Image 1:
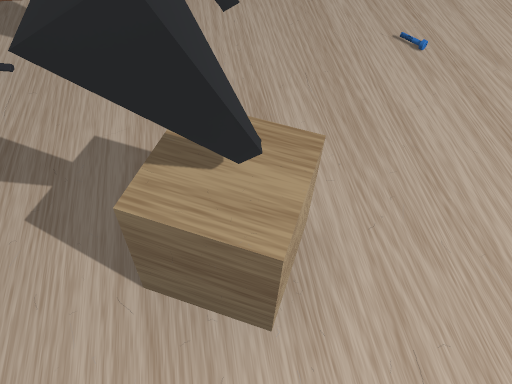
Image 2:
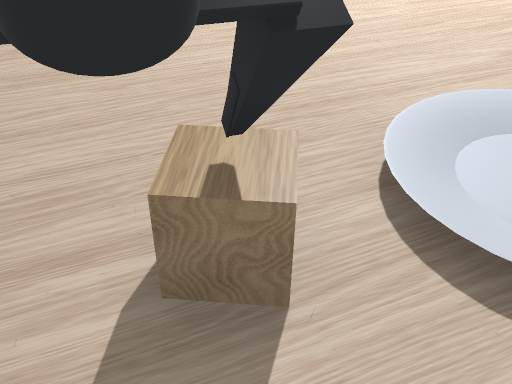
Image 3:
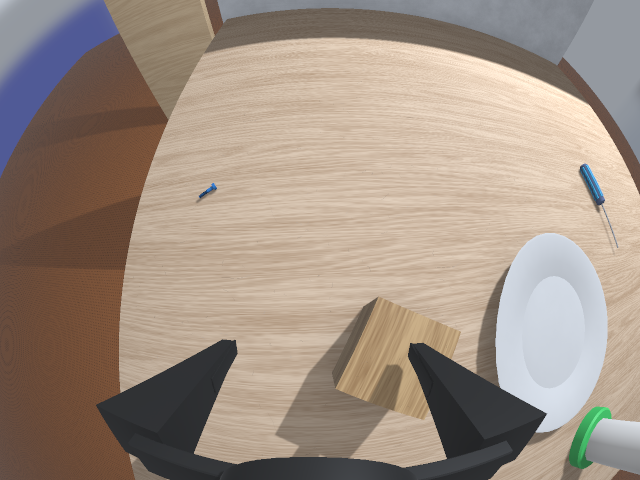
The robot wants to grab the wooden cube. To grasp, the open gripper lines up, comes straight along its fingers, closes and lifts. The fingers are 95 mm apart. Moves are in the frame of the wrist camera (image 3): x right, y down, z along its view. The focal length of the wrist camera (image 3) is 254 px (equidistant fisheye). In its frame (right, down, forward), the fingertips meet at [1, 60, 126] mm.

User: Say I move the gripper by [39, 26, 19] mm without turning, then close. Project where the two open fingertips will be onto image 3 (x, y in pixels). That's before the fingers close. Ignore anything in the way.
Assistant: [309, 373] and [447, 365]

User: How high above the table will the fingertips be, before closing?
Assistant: 44 mm

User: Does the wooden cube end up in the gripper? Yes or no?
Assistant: Yes

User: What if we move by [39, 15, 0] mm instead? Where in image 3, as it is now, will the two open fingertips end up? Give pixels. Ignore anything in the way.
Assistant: [307, 373] and [463, 363]

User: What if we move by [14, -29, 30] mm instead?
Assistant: [269, 286] and [416, 287]

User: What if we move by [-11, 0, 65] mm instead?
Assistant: [249, 314] and [368, 317]

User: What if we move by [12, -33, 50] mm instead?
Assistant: [272, 276] and [404, 277]
